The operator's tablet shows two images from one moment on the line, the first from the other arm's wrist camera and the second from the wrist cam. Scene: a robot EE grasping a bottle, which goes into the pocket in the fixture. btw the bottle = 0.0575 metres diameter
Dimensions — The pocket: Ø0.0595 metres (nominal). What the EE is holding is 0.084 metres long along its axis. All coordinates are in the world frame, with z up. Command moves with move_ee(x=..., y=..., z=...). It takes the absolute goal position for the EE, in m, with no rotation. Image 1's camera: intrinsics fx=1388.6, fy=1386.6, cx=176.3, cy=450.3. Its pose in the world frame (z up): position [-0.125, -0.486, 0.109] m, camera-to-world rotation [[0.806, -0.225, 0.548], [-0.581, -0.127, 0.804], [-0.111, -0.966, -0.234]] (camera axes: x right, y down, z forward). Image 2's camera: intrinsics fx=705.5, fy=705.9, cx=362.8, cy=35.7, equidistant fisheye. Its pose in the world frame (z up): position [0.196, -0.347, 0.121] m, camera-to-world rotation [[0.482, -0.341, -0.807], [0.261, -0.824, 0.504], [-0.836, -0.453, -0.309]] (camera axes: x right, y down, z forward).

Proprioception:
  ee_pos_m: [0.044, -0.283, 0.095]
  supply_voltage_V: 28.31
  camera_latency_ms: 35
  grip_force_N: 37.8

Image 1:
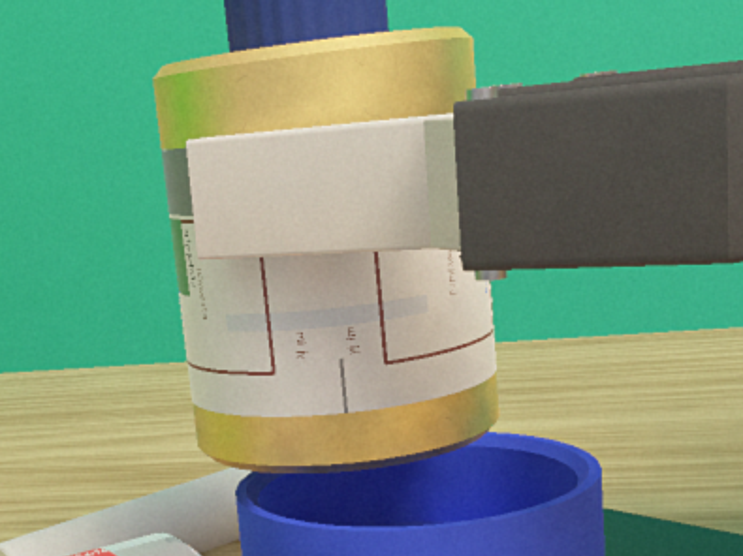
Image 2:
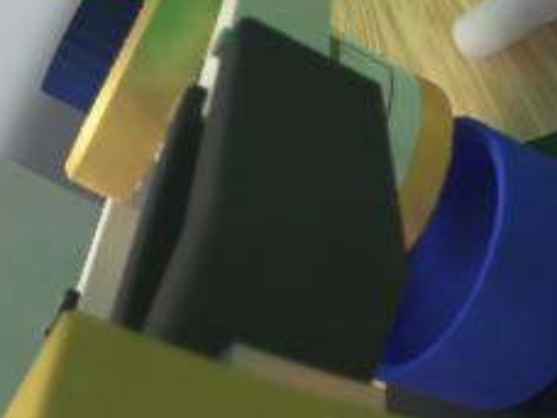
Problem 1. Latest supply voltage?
28.31 V
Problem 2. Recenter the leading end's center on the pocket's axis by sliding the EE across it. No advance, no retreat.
move_ee(x=0.049, y=-0.295, z=0.095)
